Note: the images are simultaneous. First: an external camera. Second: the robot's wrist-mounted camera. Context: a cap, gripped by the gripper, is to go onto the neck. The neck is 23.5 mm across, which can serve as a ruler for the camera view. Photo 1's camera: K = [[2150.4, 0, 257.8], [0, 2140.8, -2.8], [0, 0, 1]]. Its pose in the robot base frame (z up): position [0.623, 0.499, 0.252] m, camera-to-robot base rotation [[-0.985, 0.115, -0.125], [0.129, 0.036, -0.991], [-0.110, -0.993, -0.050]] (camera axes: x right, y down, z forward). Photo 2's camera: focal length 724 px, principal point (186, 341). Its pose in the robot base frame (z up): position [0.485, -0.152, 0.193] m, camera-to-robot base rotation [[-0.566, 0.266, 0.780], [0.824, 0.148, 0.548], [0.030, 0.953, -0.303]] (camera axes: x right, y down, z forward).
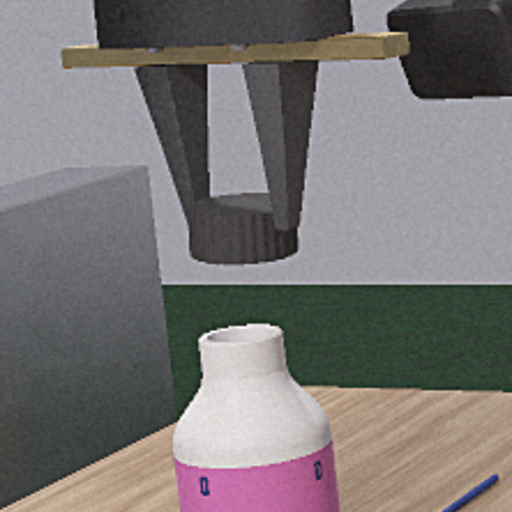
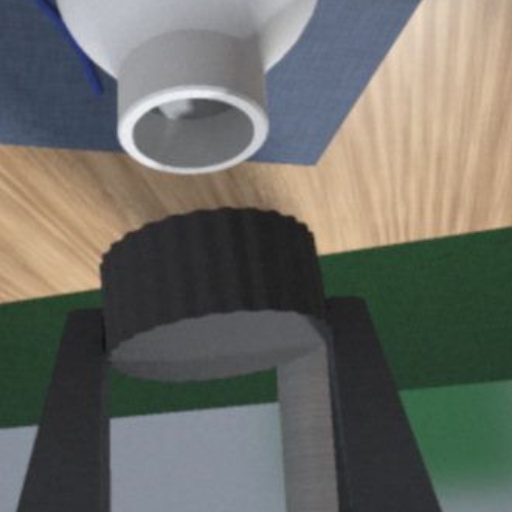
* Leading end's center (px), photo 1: (244, 252)
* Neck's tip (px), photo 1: (240, 334)
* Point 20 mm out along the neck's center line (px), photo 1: (232, 263)
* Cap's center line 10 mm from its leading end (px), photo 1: (242, 217)
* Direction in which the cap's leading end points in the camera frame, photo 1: [0.05, 0.99, 0.12]
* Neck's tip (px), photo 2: (193, 135)
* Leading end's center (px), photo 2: (207, 259)
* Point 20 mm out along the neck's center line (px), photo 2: (197, 252)
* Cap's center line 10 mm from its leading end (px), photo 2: (216, 325)
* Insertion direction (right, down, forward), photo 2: [-0.03, -0.95, 0.30]
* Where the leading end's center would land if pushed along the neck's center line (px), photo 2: (201, 121)
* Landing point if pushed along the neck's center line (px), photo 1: (253, 331)
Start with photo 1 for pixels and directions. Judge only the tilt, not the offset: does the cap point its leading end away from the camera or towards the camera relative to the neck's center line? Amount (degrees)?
3.8° away
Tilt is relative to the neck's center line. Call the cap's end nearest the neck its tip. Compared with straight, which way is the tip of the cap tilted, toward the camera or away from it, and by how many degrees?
Away from the camera, 3.8°
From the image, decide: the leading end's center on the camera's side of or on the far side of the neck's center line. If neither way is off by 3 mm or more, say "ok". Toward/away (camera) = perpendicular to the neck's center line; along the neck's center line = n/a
ok
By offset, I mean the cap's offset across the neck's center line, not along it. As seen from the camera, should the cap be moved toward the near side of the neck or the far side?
near
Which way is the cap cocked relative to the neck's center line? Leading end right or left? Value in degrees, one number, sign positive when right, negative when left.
-3.3
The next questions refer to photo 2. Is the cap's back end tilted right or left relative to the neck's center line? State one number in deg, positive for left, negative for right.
-5.1
